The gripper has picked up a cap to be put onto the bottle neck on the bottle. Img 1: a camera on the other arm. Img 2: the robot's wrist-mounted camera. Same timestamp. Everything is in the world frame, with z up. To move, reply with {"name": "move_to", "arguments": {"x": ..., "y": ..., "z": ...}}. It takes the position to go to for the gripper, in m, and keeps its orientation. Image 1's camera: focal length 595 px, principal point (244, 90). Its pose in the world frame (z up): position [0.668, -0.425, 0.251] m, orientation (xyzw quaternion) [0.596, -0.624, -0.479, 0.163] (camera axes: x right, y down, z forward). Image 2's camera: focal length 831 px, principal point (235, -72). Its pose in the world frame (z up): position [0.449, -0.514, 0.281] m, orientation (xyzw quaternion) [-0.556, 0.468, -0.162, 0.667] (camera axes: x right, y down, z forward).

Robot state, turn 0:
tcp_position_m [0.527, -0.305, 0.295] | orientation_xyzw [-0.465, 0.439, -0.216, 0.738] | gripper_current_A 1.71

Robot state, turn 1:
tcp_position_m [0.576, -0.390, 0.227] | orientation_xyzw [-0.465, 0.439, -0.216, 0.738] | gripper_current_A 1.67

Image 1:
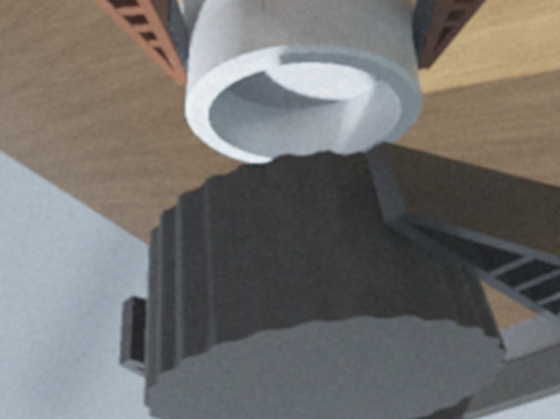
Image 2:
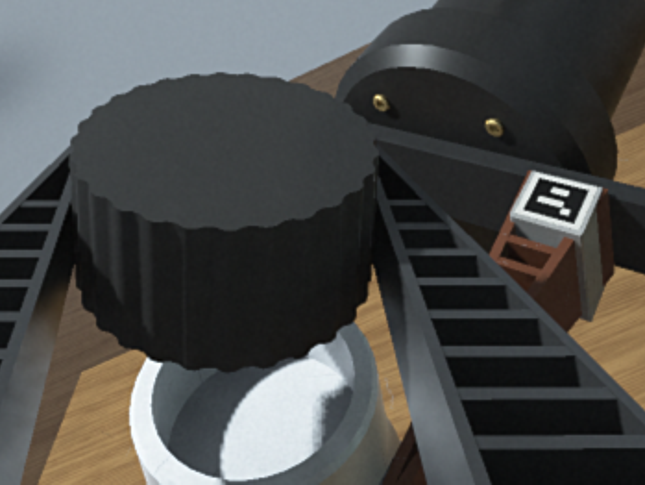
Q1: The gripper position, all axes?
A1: [0.576, -0.390, 0.227]
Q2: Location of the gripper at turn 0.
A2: [0.527, -0.305, 0.295]
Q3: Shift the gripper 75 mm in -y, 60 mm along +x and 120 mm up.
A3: {"name": "move_to", "arguments": {"x": 0.636, "y": -0.465, "z": 0.347}}
